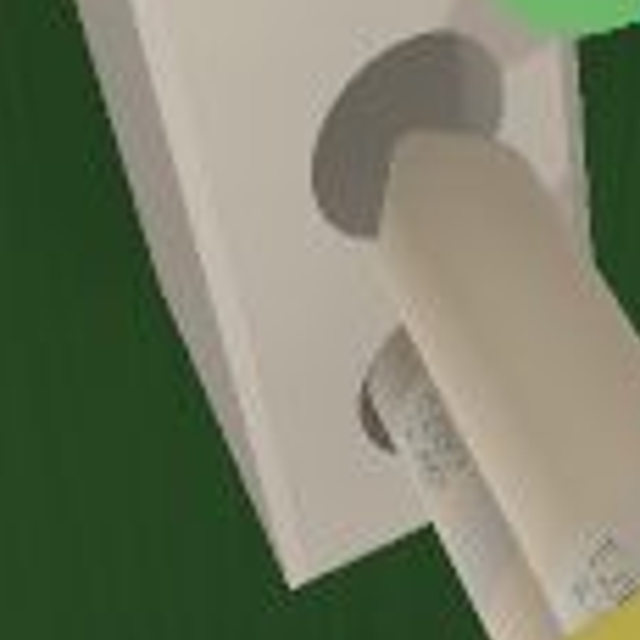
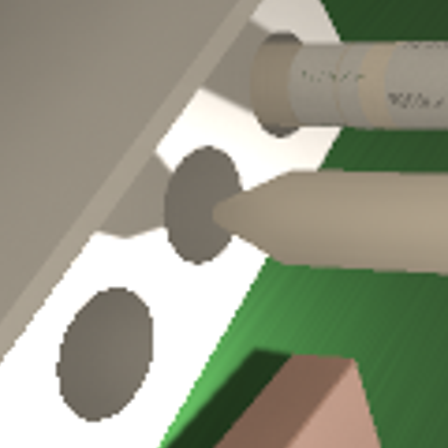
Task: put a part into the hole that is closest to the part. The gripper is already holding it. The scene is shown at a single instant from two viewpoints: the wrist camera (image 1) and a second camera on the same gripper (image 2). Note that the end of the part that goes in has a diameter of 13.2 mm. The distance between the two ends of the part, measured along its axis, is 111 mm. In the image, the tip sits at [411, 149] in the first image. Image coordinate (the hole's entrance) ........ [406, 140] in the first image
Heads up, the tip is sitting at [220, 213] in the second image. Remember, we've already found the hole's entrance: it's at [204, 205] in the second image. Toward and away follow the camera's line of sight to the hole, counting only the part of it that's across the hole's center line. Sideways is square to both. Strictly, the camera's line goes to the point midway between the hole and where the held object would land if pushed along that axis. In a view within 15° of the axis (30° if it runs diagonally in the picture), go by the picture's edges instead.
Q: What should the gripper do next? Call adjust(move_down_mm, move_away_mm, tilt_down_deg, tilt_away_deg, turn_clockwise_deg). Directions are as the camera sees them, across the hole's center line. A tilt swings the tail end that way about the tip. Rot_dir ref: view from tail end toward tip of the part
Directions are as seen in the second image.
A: adjust(-1.1, 0.4, 0, 0, 0)
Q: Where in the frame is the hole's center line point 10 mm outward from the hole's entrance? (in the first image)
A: [443, 202]
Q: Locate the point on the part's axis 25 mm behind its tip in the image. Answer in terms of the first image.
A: [507, 317]
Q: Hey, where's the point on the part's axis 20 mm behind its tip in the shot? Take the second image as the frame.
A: [344, 219]
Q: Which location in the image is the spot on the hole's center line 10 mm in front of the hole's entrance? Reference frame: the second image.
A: [265, 207]
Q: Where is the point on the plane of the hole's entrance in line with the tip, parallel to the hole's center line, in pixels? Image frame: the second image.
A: [202, 212]
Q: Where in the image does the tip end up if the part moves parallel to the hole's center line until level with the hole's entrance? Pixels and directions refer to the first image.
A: [400, 131]
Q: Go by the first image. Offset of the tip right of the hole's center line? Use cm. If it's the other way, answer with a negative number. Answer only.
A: -0.01
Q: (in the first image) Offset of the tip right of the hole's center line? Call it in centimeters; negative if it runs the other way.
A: -0.01
